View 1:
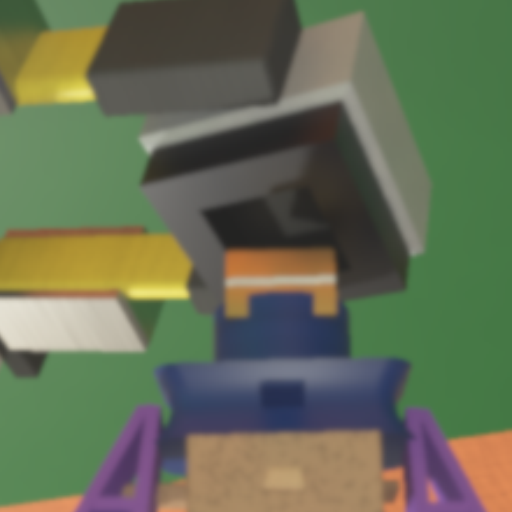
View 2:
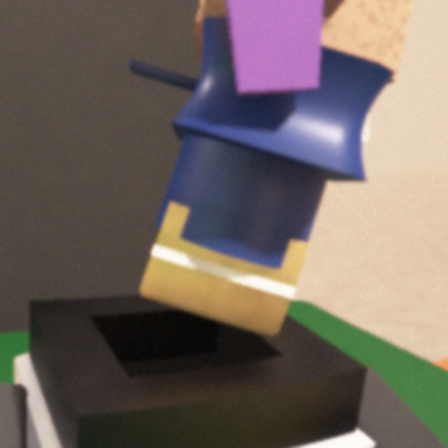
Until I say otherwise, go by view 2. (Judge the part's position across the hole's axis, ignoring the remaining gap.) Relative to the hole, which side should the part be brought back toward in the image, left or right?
Left

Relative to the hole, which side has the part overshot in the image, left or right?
Right

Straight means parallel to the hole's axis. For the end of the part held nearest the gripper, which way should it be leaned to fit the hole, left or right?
left

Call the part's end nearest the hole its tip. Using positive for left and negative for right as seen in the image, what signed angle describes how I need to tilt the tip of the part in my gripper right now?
-16.1°

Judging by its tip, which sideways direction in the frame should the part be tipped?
Right

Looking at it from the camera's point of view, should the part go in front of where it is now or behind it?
front

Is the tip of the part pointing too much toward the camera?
Yes

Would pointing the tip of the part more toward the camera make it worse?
Yes
